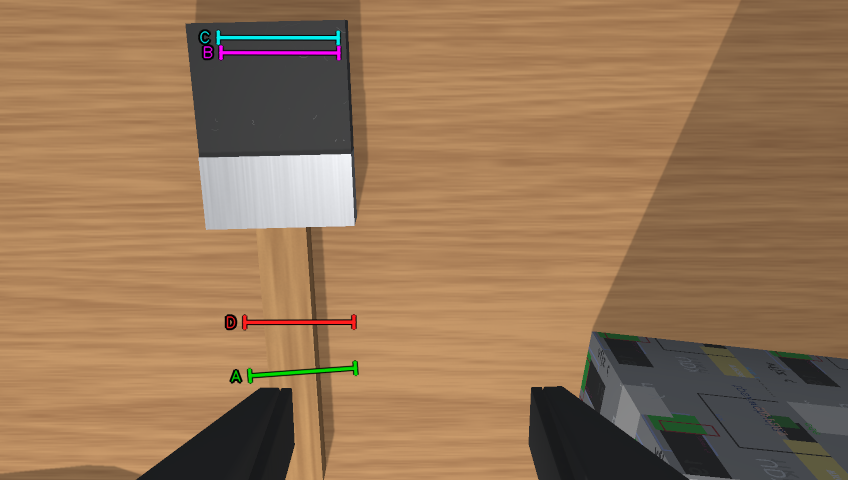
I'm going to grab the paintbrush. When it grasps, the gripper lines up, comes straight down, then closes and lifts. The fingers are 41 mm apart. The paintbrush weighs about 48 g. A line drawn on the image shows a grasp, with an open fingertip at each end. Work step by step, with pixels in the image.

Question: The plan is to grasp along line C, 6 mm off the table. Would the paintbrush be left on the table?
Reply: Open fingertips: [218, 37] and [338, 37]
Way in: a finger hits the paintbrush at [341, 54].
Answer: Yes
